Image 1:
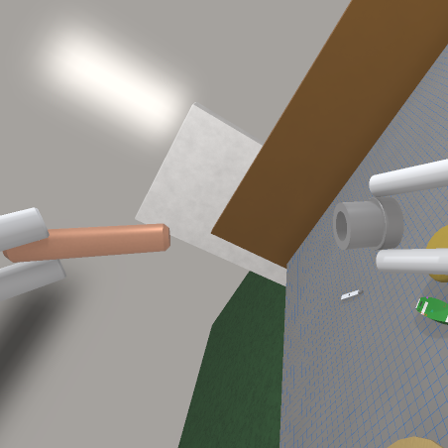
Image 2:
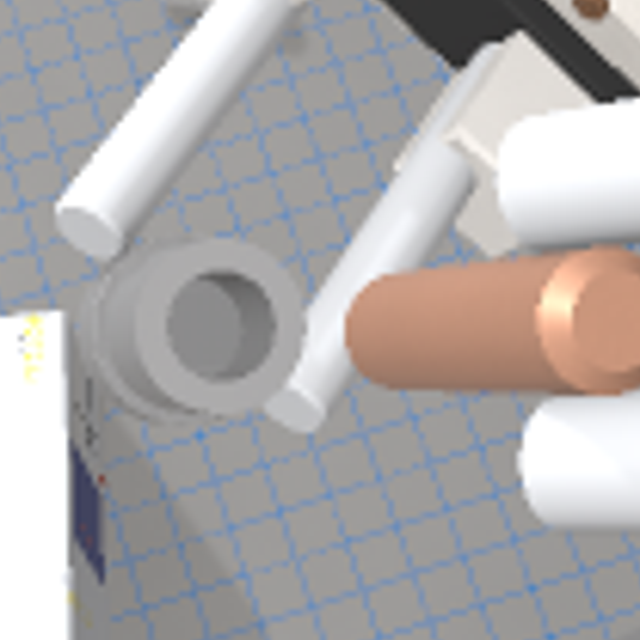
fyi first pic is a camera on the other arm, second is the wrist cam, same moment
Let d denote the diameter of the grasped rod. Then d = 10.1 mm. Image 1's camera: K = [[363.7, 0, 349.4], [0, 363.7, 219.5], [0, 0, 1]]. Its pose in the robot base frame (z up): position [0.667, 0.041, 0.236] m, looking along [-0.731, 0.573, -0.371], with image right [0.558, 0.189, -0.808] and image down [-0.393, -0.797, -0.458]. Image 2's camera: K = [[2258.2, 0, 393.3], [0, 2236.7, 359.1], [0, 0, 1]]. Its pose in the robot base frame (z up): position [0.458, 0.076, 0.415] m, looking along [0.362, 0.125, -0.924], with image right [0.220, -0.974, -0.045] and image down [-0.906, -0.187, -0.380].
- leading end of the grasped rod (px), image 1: [169, 236]
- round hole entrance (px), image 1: [341, 226]
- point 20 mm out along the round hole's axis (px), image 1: [295, 229]
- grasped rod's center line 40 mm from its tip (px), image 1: [32, 245]
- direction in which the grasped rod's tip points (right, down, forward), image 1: [0.93, -0.05, 0.37]
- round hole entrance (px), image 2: [221, 326]
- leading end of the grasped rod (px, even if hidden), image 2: [394, 331]
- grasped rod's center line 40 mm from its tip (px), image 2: [580, 322]
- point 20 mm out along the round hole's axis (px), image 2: [272, 320]
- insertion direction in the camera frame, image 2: [-0.34, 0.01, 0.94]
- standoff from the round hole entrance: 66.0 mm
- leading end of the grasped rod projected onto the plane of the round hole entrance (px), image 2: [196, 346]
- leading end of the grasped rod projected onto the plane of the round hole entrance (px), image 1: [338, 224]
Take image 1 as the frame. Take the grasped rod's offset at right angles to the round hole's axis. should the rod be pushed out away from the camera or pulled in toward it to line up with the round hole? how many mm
pulled in toward the camera, 3.7 mm
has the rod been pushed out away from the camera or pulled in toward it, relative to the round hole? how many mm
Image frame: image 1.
pushed out away from the camera, 3.7 mm
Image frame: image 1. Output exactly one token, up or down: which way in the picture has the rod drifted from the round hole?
up
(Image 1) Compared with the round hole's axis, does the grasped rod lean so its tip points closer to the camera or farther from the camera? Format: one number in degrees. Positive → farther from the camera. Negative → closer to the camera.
-1
